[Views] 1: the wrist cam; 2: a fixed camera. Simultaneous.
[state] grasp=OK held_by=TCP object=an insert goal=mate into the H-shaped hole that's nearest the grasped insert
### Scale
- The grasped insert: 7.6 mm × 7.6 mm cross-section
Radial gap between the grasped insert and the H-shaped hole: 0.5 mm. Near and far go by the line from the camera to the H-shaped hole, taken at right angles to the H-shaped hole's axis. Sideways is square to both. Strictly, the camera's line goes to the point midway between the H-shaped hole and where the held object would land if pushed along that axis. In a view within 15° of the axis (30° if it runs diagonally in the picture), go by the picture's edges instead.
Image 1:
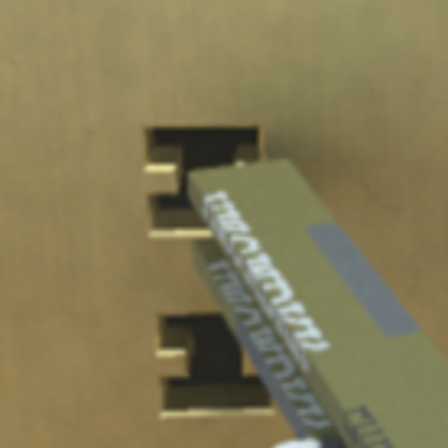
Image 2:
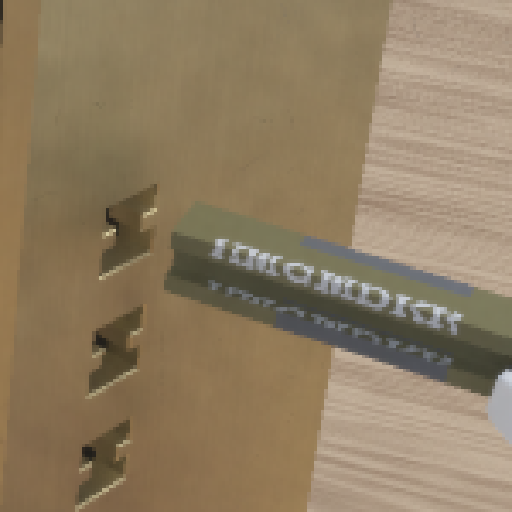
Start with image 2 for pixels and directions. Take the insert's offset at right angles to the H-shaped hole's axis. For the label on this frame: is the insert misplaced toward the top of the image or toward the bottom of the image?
Top
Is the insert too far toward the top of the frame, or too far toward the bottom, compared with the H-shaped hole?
Too far toward the top
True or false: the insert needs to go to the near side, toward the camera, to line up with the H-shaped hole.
True
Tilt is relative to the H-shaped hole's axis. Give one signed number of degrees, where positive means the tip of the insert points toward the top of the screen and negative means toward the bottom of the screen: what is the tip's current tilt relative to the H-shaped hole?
-10
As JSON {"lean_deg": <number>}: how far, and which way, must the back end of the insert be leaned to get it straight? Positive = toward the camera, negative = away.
{"lean_deg": 16}
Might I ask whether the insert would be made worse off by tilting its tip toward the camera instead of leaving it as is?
Yes
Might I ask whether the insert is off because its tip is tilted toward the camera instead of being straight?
Yes
